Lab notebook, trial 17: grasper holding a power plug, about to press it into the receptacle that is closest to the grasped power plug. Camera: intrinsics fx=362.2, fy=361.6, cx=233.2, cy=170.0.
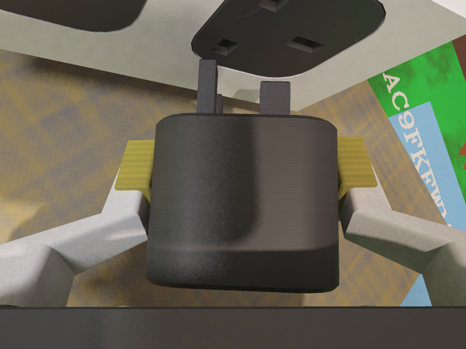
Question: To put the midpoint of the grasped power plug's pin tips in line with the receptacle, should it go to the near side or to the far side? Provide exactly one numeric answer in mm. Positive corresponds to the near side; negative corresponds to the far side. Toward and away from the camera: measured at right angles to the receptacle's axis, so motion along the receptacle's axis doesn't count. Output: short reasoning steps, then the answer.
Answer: Tip at (247, 82), receptacle at (281, 37)
Gap along the axis ≈ 6.0 mm
Pushed straight in, it lands at (247, 62)
Its miss has a component of 23.6 px to the far side
Scale that way ≈ 1.93 px/mm
Offset = 23.6 / 1.93 = 12.2 mm
So: 12.2

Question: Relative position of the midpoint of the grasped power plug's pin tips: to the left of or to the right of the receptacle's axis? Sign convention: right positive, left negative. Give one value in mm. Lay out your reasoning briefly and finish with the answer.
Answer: Tip at (247, 82), receptacle at (281, 37)
Gap along the axis ≈ 6.0 mm
Pushed straight in, it lands at (247, 62)
Its miss has a component of 34.2 px left
Scale that way ≈ 3.87 px/mm
Offset = 34.2 / 3.87 = 8.8 mm
So: -8.8

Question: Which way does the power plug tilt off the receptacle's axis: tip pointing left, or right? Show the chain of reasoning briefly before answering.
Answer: Tip at (247, 82)
50 mm back along its center line: (241, 270)
If it were straight, that would be at (249, 270)
The difference has a component of 7.4 px left
At about 3.99 px/mm, that's 7.4 / 3.99 = 1.9 mm
Its rear end leans asin(1.9 / 50) = 2° that way, so its tip points right
So: Right

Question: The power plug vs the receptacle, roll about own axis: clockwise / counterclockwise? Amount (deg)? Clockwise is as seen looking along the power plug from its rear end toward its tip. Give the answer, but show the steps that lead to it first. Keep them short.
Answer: Across its tip, its midline runs from (205, 82) to (289, 83)
Matched to the receptacle, that would run from (209, 72) to (281, 92)
So it's rolled about 32° counterclockwise
So: Counterclockwise, 32°

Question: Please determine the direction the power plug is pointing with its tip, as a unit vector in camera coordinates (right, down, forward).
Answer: [0.04, -0.99, 0.17]

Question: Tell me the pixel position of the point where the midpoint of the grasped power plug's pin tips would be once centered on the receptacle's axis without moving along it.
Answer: (281, 60)

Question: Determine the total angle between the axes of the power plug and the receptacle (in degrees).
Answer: 2°
